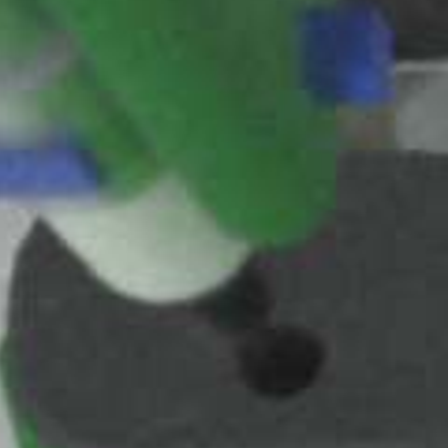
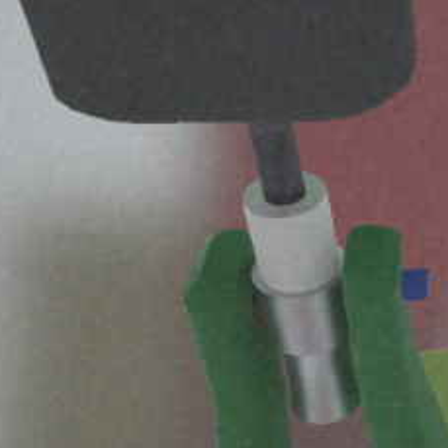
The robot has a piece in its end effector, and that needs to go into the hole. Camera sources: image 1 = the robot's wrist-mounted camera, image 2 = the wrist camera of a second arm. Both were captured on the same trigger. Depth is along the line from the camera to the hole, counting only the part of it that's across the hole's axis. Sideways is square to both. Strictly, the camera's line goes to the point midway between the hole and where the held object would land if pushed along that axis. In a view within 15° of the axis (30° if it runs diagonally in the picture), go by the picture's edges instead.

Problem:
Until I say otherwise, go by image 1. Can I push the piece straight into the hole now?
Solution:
Yes. It's lined up and straight, so guide it straight in.
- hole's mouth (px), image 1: (280, 356)
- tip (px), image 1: (233, 299)
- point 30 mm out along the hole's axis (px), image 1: (65, 91)
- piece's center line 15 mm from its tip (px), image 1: (127, 167)
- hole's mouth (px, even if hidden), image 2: (255, 55)
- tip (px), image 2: (269, 121)
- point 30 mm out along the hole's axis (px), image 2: (301, 274)
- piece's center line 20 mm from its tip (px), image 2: (299, 262)
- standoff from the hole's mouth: 0.81 cm
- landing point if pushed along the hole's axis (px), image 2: (255, 55)
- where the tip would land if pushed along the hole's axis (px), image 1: (280, 356)
